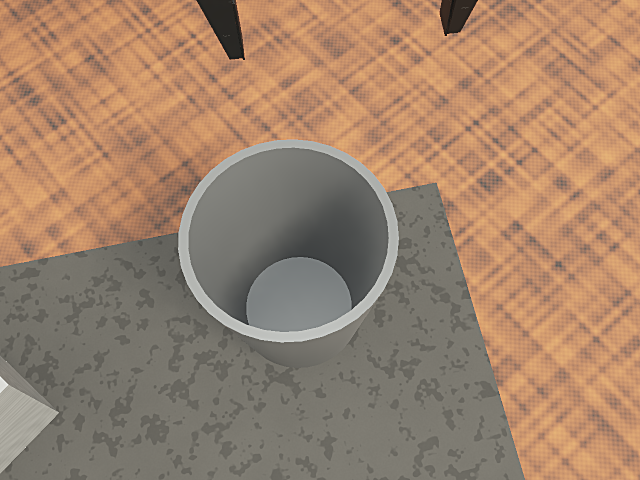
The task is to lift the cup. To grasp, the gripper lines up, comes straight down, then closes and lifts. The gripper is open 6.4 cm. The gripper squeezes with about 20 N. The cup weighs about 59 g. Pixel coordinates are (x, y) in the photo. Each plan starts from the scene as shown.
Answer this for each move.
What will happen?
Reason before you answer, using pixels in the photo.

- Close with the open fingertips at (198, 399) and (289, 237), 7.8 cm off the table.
Way in: clear.
The fingers overlap it by 0.4 cm from their tips.
Width at the pads: 0.4 cm
Once gripped, the pads press on it head-on.
Weight: about 59 g
Center of mass: (294, 278), 3.7 cm horizontally from the middle of where it's gripped
The pads can hold that.
Answer: It's held firmly, and lifts cleanly.

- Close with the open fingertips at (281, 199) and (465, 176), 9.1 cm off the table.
Way in: clear.
Between the pads: nothing. They close 0.8 cm short of it.
Answer: The fingers miss it, and close on air.

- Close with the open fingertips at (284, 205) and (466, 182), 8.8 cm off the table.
Way in: clear.
Between the pads: nothing. They close 0.5 cm short of it.
Answer: The fingers miss it, and close on air.
